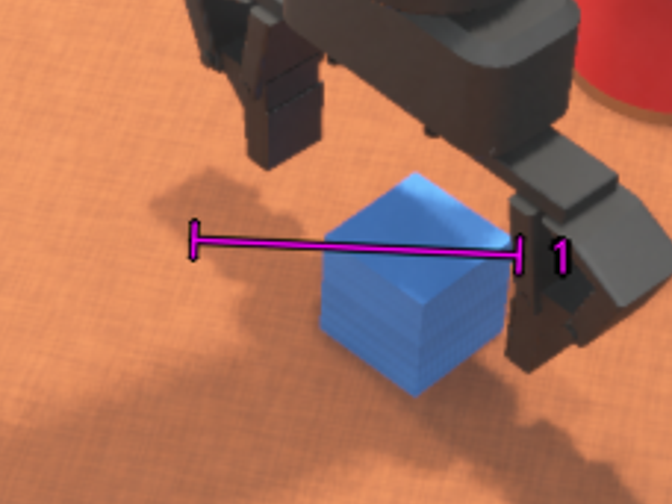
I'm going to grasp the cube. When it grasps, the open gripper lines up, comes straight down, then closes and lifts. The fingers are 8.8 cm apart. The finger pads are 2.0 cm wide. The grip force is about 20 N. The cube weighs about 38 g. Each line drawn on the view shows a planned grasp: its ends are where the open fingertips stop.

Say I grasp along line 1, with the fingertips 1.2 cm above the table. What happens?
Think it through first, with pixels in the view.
Open fingertips: (194, 240) and (519, 255)
Way in: clear.
The fingers overlap it by 2.3 cm from their tips.
They meet a corner or a slope.
That's too steep for friction to hold.
Answer: It slips out as the fingers close.
